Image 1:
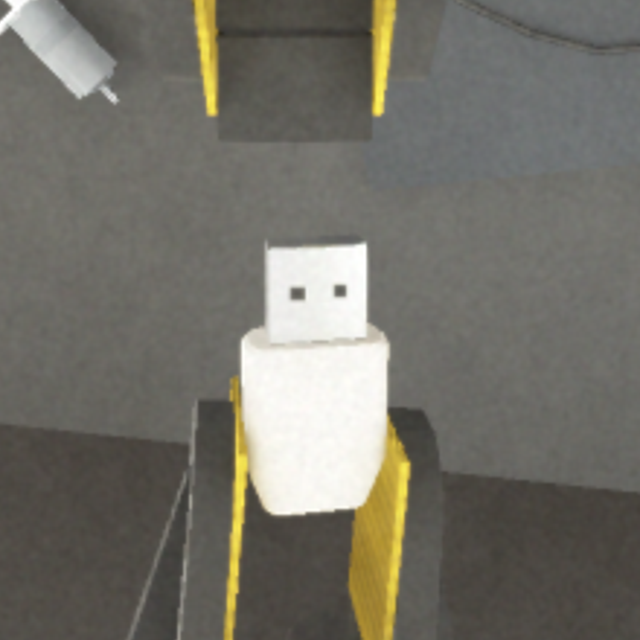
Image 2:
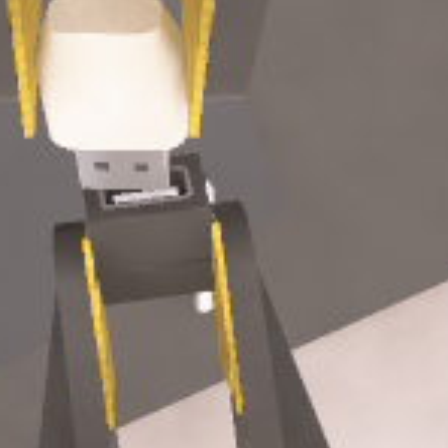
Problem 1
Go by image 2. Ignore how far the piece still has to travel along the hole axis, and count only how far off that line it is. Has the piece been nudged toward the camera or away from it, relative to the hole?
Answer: Toward it
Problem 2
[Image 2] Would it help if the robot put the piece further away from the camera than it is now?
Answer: Yes
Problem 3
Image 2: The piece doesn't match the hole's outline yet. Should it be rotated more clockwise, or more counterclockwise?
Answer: It should be rotated more counterclockwise.
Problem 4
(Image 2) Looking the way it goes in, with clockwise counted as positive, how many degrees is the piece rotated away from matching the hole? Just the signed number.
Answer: +11
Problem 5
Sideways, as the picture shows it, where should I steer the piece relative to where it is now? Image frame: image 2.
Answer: Further right
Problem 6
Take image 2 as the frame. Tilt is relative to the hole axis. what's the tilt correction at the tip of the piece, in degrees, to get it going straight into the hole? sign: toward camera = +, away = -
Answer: +4°
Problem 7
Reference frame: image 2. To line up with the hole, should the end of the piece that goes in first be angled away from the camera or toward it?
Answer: toward
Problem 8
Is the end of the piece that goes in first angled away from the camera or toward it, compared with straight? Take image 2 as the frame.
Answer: away
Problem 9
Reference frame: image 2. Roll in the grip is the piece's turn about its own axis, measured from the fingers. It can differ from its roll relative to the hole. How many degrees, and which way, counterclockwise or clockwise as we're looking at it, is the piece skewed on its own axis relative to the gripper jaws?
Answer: 5 degrees clockwise
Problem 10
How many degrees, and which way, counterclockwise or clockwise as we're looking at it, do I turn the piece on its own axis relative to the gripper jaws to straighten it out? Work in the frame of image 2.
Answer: 5 degrees counterclockwise
